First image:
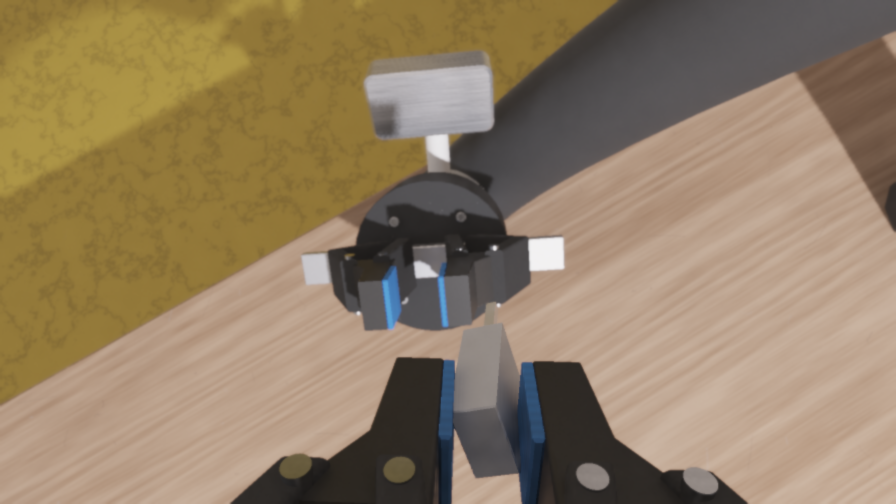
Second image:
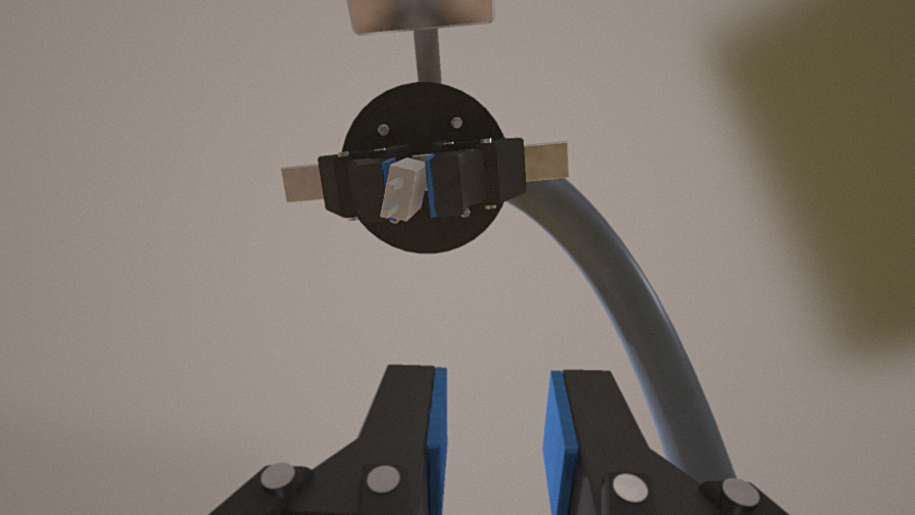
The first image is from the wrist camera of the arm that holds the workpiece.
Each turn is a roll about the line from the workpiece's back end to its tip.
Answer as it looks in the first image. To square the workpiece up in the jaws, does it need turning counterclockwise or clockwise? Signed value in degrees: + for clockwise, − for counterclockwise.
+19
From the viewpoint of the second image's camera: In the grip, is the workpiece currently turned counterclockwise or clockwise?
Clockwise
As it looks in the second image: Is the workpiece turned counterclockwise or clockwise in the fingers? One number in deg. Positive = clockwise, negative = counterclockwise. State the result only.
+19
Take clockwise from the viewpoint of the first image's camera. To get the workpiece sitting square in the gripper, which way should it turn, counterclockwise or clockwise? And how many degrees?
Clockwise, 19°
